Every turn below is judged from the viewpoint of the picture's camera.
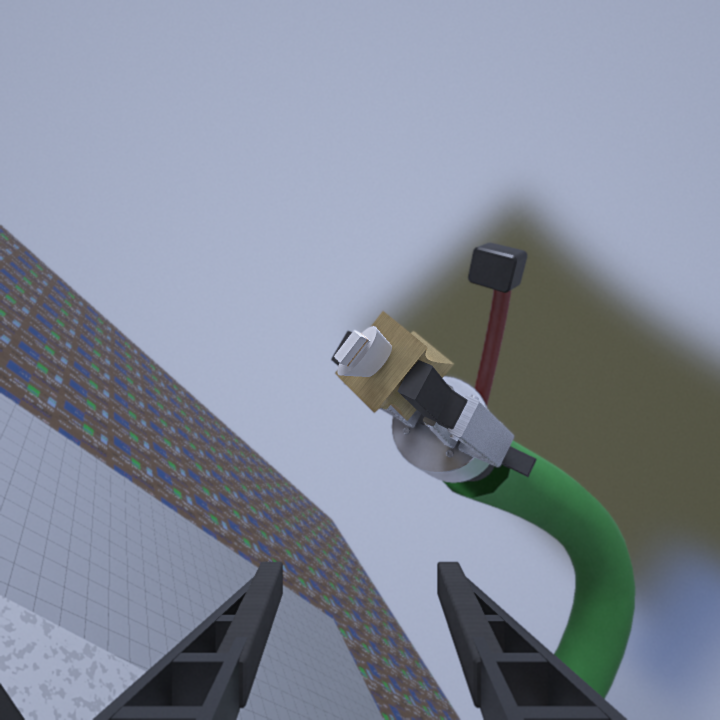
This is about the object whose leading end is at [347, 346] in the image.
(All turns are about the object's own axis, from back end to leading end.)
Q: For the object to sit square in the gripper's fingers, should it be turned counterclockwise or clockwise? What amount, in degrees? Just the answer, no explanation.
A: 16° counterclockwise
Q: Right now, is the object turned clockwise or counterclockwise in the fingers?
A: Clockwise
